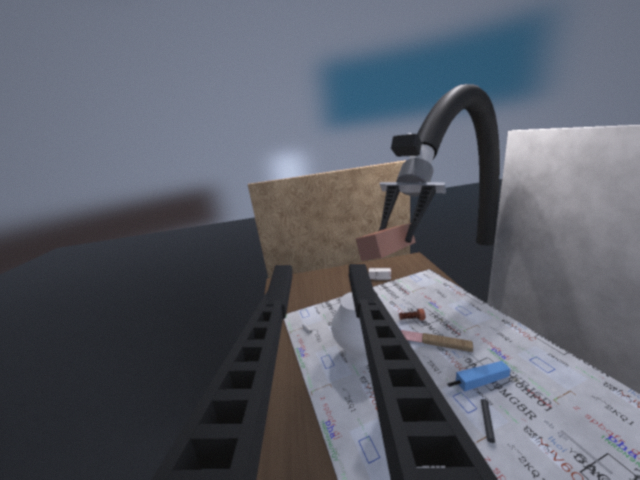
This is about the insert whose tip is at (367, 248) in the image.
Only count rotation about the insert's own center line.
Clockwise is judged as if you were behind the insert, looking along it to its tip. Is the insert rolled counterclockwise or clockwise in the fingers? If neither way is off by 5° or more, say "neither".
clockwise
